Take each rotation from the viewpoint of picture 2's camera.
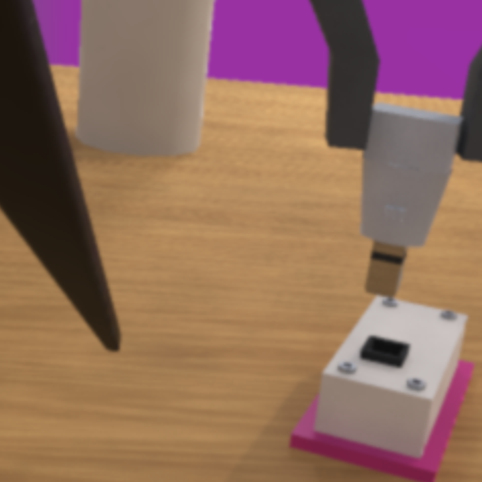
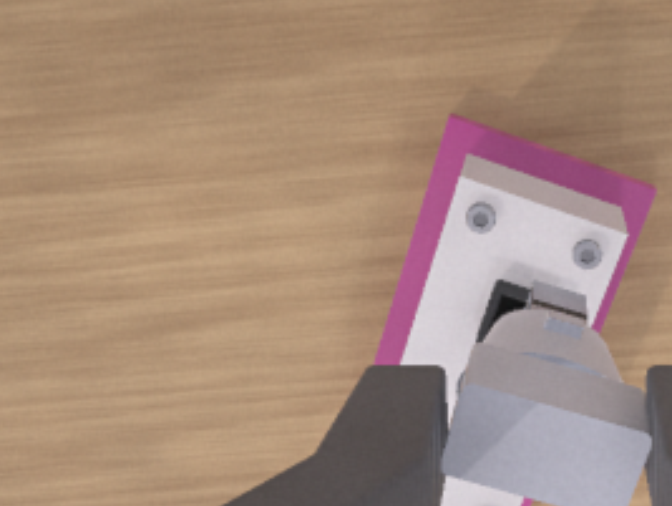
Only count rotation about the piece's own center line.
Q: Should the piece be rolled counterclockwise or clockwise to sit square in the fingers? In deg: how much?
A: 17° counterclockwise
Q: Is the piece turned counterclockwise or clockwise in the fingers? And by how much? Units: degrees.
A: 17° clockwise
